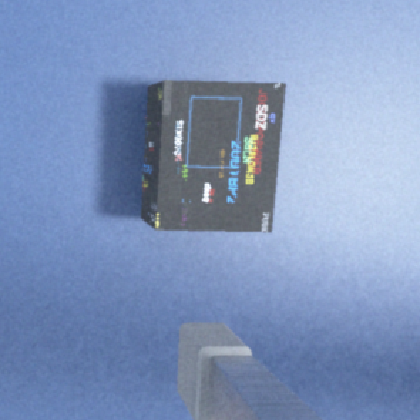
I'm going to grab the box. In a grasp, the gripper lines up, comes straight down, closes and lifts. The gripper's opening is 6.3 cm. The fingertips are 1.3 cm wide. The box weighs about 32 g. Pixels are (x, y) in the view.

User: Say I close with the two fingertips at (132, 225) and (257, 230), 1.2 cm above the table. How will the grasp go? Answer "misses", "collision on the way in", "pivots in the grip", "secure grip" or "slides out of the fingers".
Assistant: secure grip
